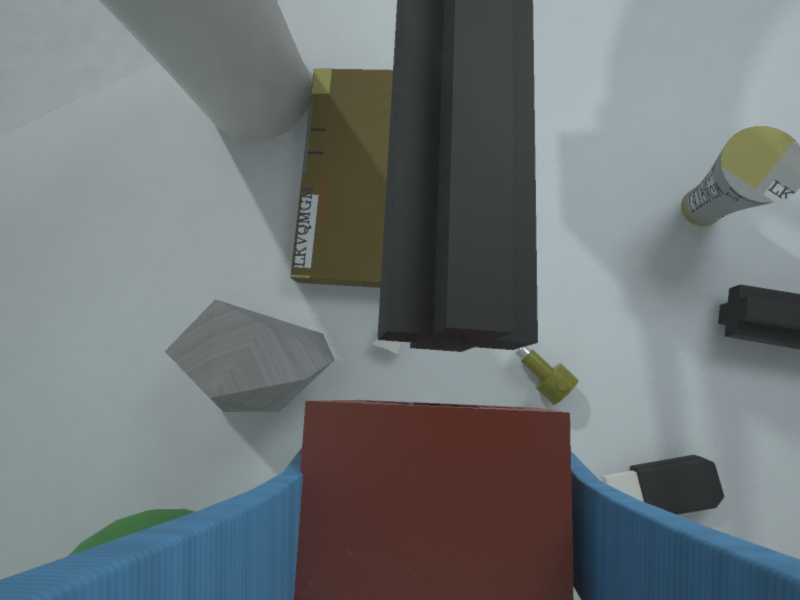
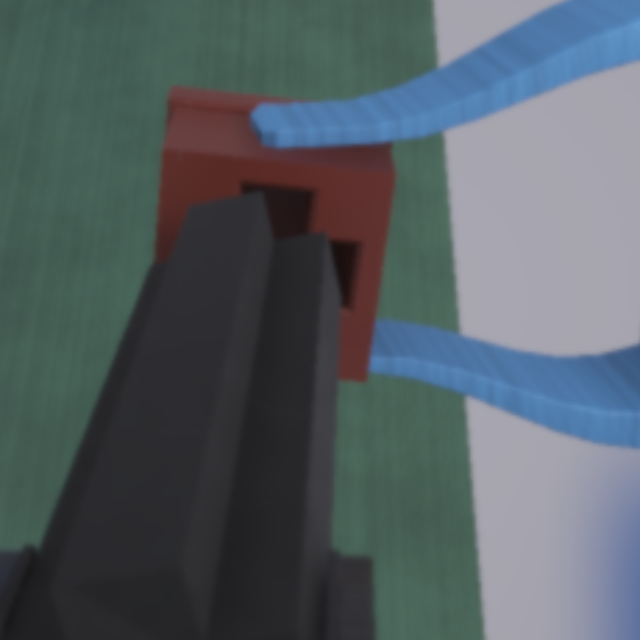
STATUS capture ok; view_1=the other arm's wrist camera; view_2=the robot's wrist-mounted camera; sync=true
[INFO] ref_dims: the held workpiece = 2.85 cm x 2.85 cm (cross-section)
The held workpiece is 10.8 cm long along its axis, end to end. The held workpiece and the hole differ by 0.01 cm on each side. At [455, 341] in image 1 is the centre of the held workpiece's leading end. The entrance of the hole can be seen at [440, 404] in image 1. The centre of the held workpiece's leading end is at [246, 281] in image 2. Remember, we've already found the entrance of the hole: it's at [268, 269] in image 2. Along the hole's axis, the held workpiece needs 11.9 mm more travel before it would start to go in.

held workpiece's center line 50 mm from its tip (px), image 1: [460, 110]
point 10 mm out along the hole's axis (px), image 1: [442, 349]
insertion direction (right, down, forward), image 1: [-0.04, 0.98, -0.19]
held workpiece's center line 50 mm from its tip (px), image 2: [216, 421]
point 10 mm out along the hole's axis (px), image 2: [267, 291]
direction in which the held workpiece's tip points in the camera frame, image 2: [0.00, -0.37, 0.93]
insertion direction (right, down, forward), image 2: [-0.05, -0.38, 0.92]
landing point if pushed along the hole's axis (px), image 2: [248, 255]
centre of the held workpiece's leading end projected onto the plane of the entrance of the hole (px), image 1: [453, 404]
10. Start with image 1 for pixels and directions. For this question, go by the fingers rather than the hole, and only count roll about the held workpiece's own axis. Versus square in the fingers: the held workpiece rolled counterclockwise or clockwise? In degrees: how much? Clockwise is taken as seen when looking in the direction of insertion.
counterclockwise, 12°
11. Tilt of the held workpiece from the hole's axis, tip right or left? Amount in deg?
0°
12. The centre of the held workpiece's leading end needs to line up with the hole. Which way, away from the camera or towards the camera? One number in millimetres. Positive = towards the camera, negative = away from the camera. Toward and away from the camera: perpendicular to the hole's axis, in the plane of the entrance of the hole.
3.5
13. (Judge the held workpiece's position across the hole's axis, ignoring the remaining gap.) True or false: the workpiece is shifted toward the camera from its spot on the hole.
False
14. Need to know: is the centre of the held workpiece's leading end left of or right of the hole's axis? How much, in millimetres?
right, 2.4 mm
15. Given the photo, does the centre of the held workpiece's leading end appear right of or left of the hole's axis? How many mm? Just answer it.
right, 2.4 mm
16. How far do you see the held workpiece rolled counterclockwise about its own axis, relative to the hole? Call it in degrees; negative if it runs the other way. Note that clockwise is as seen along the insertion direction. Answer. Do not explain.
19
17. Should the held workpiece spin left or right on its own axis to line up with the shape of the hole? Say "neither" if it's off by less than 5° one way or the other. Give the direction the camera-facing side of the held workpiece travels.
left
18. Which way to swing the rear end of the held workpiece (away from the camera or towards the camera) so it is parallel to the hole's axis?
towards
